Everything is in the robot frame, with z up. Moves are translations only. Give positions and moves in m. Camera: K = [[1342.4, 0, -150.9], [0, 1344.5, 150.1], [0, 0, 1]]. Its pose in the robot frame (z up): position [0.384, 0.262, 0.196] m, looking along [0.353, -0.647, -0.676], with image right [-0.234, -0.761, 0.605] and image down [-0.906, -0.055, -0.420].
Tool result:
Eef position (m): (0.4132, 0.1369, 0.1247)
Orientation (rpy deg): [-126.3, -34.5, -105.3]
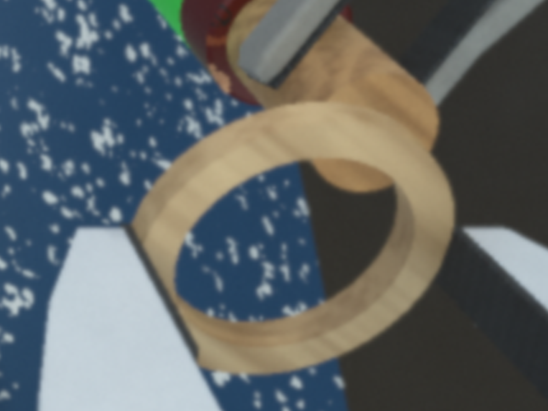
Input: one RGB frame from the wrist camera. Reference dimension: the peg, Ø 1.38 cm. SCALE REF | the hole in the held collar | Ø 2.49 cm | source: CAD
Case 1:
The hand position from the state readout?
(0.4132, 0.1369, 0.1247)

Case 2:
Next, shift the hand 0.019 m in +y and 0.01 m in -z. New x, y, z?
(0.4132, 0.1559, 0.1147)
